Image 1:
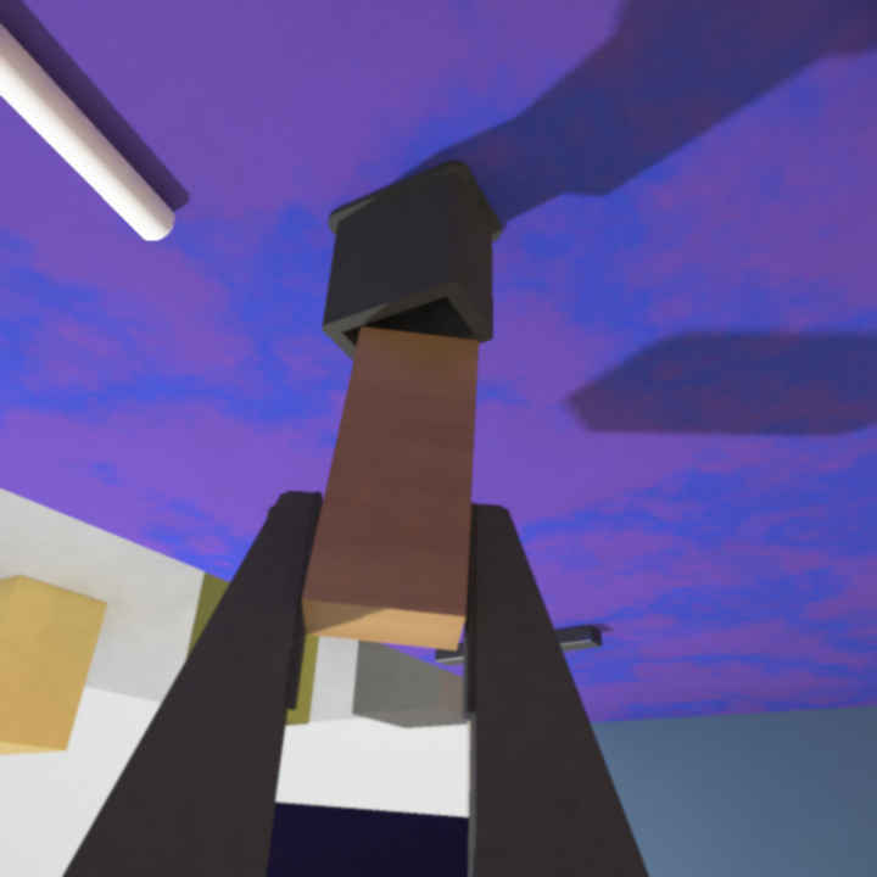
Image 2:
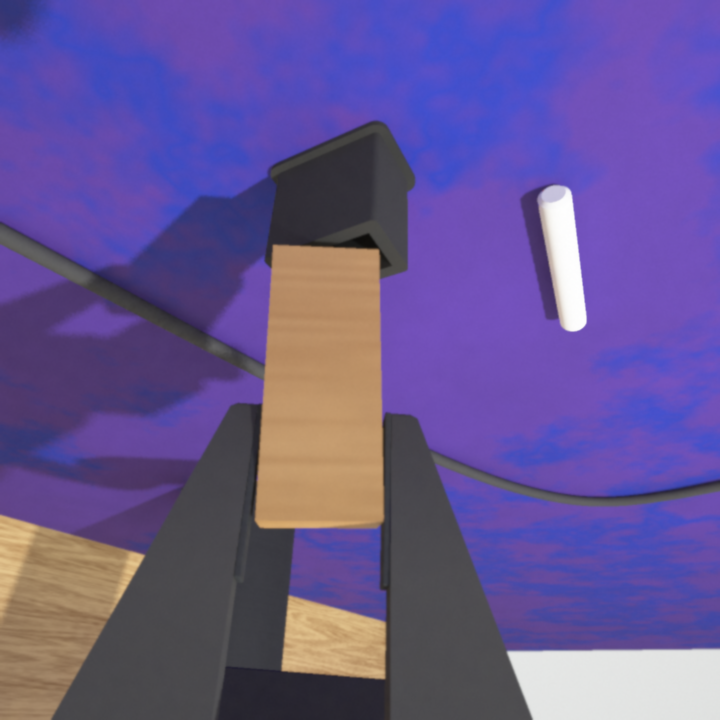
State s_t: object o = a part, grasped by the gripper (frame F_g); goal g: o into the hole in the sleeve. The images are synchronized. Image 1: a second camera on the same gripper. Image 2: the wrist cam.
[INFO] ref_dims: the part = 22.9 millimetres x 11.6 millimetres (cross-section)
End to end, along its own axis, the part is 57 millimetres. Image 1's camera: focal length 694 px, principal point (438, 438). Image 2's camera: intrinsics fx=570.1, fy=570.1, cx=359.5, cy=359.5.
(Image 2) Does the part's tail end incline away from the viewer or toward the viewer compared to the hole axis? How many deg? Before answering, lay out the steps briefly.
If it were straight, the part would be seen about 49° from end-on
It's seen about 58° from end-on
Its tail end leans 58 - 49 = 9° away from the viewer, so its leading end points toward the viewer
So: 9 deg away
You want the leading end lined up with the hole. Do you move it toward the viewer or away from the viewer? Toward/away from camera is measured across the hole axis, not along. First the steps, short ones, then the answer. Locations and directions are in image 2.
Image 2: leading end at (325, 261), hole at (336, 264)
Image 1: leading end at (418, 355), hole at (407, 333)
Let g be the gap along the axis, d the offset away from image 2's camera, and s the offset to the right in image 2
s ≈ -2.4 mm
In image 2 it looks -0.4 mm out along the axis: 0.76 g + 0.66 d + 0.01 s = -0.4
In image 1 it looks 4.3 mm out along the axis: 0.77 g - 0.63 d - 0.01 s = 4.3
Solving: g = 2.6 mm, d = -3.6 mm
So: away
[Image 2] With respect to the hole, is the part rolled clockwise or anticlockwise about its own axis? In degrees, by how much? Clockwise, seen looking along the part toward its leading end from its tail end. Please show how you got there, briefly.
Across its leading end, its midline runs from (274, 259) to (376, 263)
Matched to the hole, that would run from (284, 274) to (371, 248)
So it's rolled about 33° clockwise
So: 33 deg clockwise
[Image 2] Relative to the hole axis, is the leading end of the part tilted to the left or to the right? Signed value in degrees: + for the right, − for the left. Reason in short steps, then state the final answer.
Leading end at (325, 261)
50 mm back along its center line: (320, 485)
If it were straight, that would be at (306, 473)
The difference has a component of 15.2 px to the right
At about 5.39 px/mm, that's 15.2 / 5.39 = 2.8 mm
Its tail end leans asin(2.8 / 50) = 3° that way, so its leading end points to the left
So: -3
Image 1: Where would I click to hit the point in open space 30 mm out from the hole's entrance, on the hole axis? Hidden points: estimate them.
(398, 468)
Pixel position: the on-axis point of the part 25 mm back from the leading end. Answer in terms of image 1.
(405, 453)
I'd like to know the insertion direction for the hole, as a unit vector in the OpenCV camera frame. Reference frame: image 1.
[0.03, -0.86, 0.51]
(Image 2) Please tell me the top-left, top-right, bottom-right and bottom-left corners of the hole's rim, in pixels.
(280, 263), (368, 232), (392, 265), (307, 292)
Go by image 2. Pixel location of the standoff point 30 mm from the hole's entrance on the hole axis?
(327, 375)
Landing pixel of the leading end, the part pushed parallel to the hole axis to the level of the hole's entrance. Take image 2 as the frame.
(326, 253)
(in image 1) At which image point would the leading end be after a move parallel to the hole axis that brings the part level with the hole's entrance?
(418, 345)
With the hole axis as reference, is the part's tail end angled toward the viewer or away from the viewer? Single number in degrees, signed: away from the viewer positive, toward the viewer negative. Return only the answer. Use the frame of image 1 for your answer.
-9
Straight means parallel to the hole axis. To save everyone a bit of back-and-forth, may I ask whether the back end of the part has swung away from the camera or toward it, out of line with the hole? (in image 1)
Toward
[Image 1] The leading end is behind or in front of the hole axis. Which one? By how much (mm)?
3.6 mm behind
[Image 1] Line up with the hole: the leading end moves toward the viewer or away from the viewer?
toward
